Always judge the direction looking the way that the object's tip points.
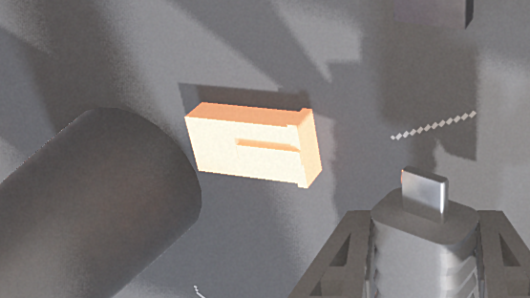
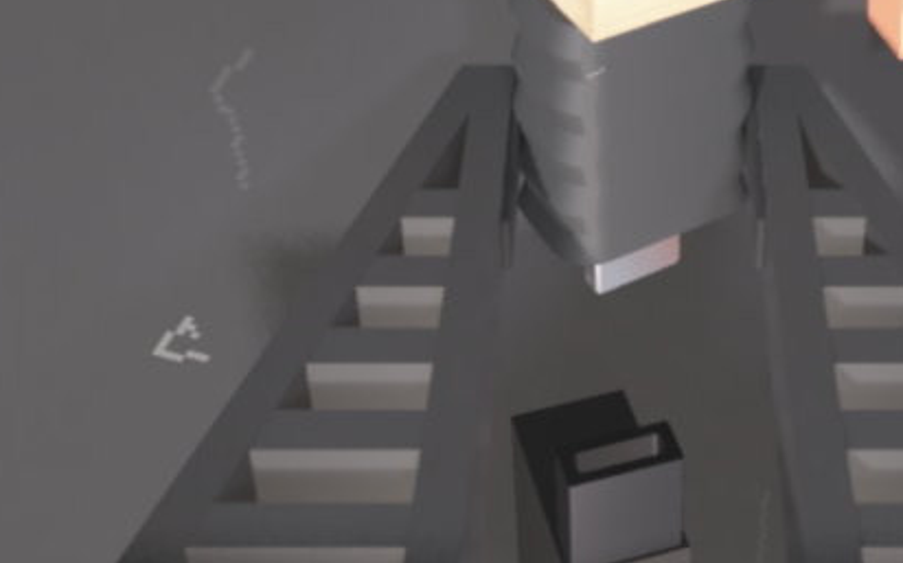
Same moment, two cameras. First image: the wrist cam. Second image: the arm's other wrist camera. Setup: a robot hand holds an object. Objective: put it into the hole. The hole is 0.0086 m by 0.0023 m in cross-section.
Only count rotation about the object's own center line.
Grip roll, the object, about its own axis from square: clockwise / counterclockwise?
Counterclockwise
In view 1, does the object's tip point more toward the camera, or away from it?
Toward
